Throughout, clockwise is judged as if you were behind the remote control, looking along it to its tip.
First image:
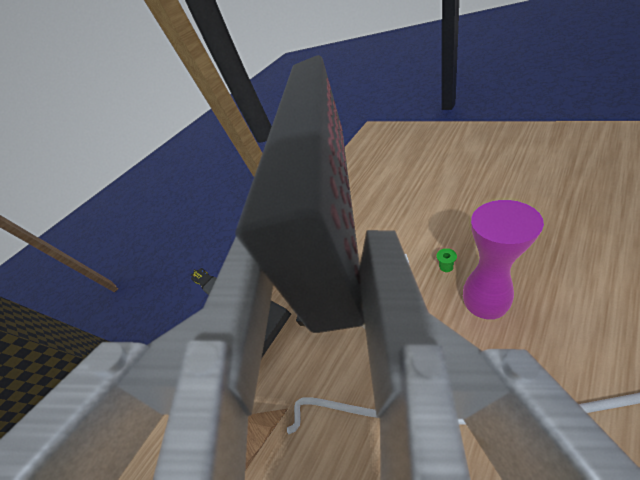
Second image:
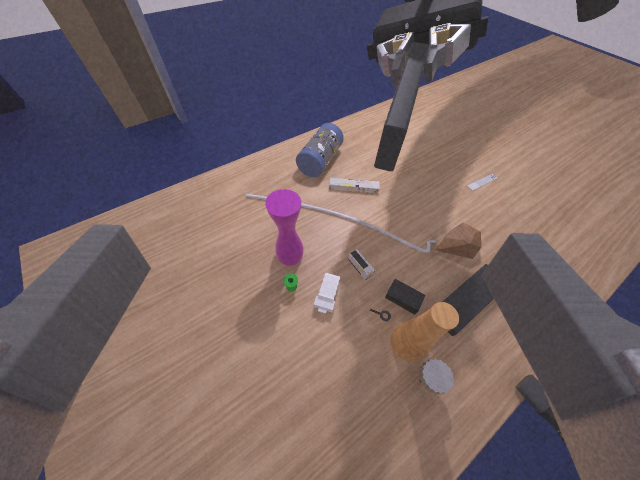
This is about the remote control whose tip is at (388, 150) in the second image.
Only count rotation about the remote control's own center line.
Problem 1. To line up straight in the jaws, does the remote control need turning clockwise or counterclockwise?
clockwise

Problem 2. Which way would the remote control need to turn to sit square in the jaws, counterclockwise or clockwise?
clockwise
